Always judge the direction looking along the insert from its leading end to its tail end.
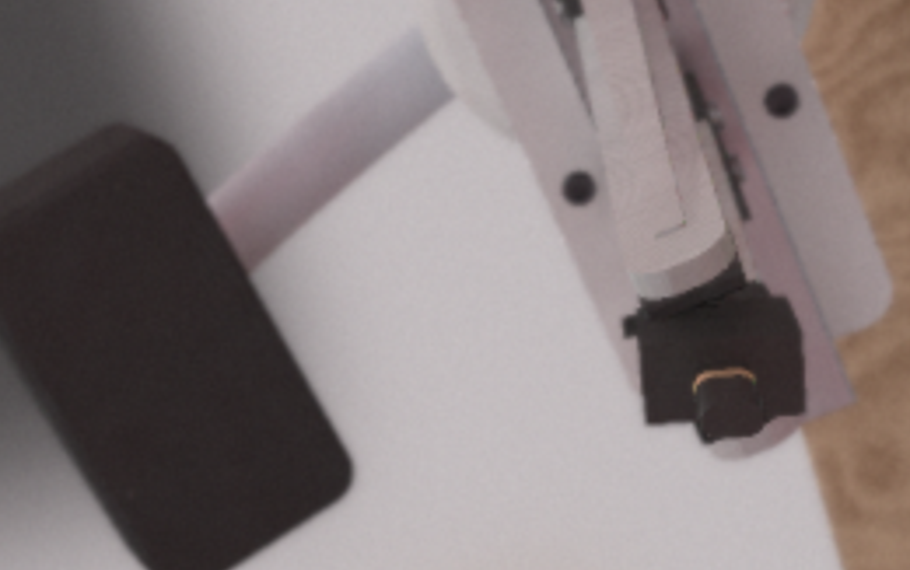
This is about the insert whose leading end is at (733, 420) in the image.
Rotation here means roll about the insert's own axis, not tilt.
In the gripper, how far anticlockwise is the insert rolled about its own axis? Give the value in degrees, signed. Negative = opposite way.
-19
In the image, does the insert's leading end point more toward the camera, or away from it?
Toward
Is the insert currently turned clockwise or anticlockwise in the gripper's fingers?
Clockwise
